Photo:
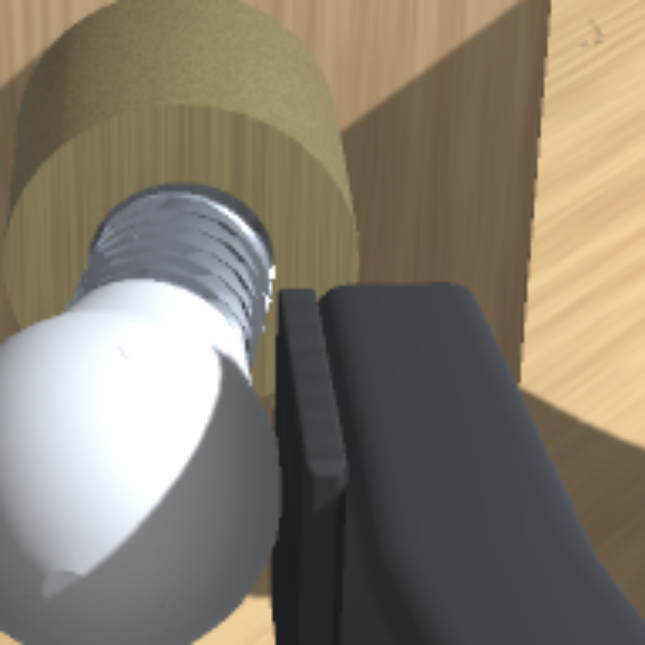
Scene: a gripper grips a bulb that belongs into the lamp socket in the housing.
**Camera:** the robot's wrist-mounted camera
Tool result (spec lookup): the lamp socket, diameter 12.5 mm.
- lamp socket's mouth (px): (180, 265)
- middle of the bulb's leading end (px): (184, 269)
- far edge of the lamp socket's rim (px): (183, 345)
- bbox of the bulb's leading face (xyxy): [97, 190, 272, 345]
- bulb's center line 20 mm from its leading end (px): (122, 439)
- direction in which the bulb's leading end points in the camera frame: [0.23, -0.48, 0.85]
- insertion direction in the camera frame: [0.03, -0.48, 0.88]
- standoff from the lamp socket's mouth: 5.5 mm
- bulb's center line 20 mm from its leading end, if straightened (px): (190, 439)
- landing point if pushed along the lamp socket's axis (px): (182, 228)

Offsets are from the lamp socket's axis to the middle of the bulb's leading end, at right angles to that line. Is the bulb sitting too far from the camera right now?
No

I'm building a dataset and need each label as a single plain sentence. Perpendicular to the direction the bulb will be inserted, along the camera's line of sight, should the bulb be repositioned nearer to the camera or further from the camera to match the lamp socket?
It should be repositioned further from the camera.

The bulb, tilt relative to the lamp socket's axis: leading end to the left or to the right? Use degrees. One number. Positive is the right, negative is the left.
11

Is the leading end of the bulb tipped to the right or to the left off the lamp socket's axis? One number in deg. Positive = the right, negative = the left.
11
